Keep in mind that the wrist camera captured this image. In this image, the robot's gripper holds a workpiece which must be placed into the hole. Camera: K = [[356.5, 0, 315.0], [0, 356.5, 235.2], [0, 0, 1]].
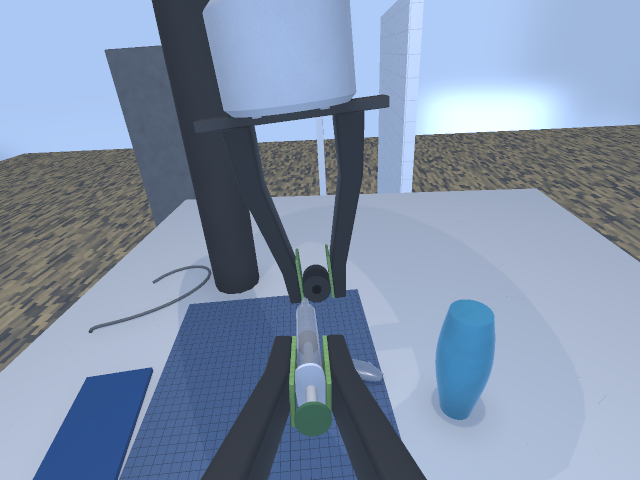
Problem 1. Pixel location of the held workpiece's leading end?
(304, 300)

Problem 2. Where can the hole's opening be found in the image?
(316, 289)

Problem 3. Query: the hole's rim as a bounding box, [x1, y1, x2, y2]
[311, 284, 321, 294]

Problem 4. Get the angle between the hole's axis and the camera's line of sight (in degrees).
22.9

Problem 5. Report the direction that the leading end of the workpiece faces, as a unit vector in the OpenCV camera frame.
[-0.06, -0.25, 0.97]

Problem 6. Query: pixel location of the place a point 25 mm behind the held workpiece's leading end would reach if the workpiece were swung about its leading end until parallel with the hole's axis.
(304, 321)

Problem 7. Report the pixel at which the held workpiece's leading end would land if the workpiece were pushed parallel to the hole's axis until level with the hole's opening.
(305, 289)

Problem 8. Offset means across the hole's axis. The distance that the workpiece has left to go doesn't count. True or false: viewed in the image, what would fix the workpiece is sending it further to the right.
True

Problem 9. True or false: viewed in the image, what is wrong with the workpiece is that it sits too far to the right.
False

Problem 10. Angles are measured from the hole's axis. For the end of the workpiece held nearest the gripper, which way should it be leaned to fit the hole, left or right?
left

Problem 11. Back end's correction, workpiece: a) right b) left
b
